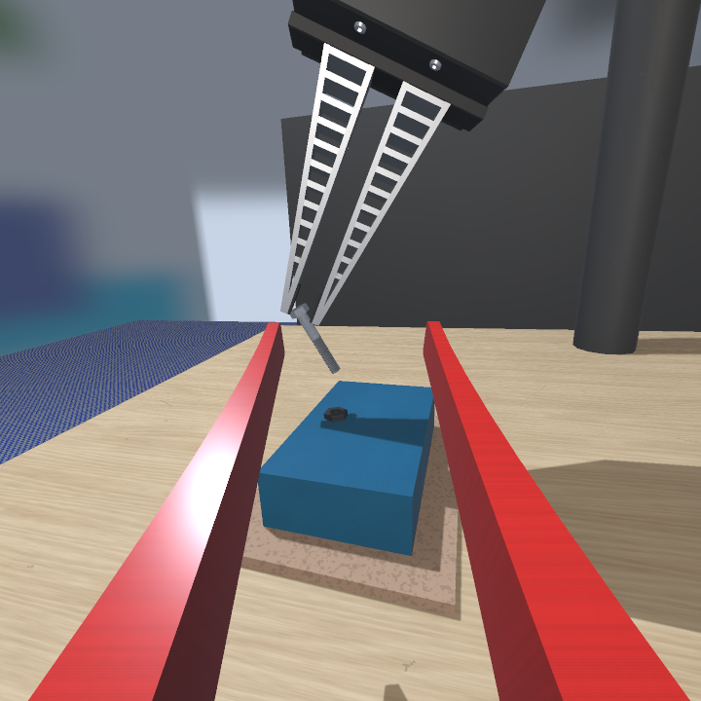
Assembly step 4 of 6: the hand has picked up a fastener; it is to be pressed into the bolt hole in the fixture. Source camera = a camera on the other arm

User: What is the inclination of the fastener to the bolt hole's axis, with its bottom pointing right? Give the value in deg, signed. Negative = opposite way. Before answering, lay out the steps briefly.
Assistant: Bottom at (336, 371)
30 mm back along its center line: (308, 326)
If it were straight, that would be at (333, 319)
The difference has a component of 25.0 px left
At about 1.82 px/mm, that's 25.0 / 1.82 = 13.7 mm
Its top leans asin(13.7 / 30) = 27° that way, so its bottom points right
Answer: 27

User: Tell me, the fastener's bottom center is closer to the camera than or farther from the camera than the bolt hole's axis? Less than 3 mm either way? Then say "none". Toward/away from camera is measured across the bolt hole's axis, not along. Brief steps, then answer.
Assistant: Bottom at (336, 371), bolt hole at (335, 411)
Gap along the axis ≈ 22.1 mm
Pushed straight in, it lands at (337, 406)
Its miss has a component of 4.6 px farther from the camera
Scale that way ≈ 0.73 px/mm
Offset = 4.6 / 0.73 = 6.3 mm
Answer: farther

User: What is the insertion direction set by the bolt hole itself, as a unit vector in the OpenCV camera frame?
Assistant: [0.04, 0.96, 0.28]

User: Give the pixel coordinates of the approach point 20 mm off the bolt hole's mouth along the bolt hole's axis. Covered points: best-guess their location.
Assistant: (334, 378)

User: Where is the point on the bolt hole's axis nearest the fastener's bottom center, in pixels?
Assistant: (333, 374)
